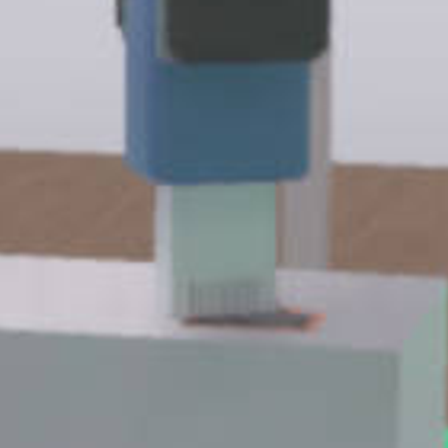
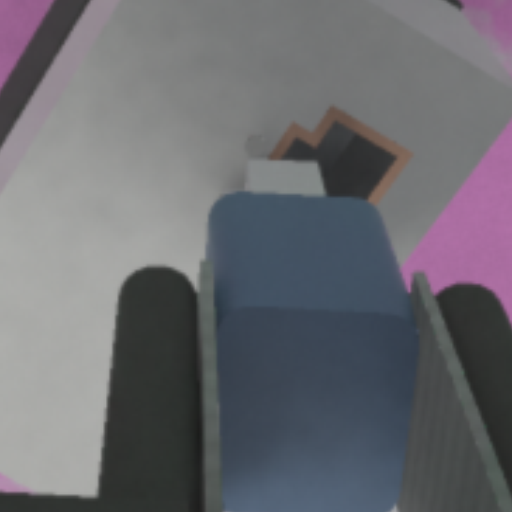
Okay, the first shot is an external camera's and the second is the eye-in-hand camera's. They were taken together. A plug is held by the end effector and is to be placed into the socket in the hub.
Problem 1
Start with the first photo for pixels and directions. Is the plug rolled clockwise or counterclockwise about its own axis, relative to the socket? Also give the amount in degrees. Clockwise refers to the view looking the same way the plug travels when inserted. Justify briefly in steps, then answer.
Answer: Across its leading end, its midline runs from [163, 313] to [267, 307]
Matched to the socket, that would run from [163, 307] to [268, 312]
So it's rolled about 28° counterclockwise
Answer: Counterclockwise, 28°

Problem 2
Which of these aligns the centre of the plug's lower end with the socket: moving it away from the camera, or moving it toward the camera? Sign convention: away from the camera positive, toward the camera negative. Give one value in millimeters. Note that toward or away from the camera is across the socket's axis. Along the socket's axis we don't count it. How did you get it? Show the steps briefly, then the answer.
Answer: The first photo: leading end at [215, 310], socket at [254, 319]
The second photo: leading end at [277, 215], socket at [330, 189]
Let g be the gap along the axis, d the offset away from the first photo's camera, and s the offset to the right in the first photo
s ≈ -4.2 mm
In the first photo it looks 1.0 mm out along the axis: 0.98 g + 0.22 d = 1.0
In the second photo it looks -5.6 mm across the axis (right is positive): -0.82 d + 0.58 s = -5.6
Solving: g = 0.2 mm, d = 3.9 mm
Answer: -3.9

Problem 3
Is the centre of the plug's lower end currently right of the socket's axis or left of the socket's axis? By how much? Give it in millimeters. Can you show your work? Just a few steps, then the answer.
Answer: Leading end at [215, 310], socket at [254, 319]
Gap along the axis ≈ 0.2 mm
Pushed straight in, it lands at [215, 311]
Its miss has a component of 39.5 px left
Scale that way ≈ 9.34 px/mm
Offset = 39.5 / 9.34 = 4.2 mm
Answer: Left, 4.2 mm

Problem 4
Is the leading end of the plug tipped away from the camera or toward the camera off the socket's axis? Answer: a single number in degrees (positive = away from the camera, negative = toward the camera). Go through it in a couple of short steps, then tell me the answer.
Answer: If it were straight, the plug would be seen about 77° from end-on
It's seen about 77° from end-on
Its back end leans 77 - 77 = 0°
Answer: 0
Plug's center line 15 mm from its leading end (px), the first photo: [216, 172]
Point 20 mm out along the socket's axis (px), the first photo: [256, 133]
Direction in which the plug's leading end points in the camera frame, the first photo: [-0.02, 0.99, 0.16]
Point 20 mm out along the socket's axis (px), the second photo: [356, 285]
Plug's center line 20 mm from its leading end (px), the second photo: [293, 315]
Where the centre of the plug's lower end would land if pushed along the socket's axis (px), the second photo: [277, 214]

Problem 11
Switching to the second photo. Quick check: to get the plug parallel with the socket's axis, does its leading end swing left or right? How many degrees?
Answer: 0°

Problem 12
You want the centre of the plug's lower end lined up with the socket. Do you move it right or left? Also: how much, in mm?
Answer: Right, 5.5 mm

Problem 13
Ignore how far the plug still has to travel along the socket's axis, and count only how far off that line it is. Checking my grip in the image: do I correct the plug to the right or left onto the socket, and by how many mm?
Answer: Right, 5.5 mm
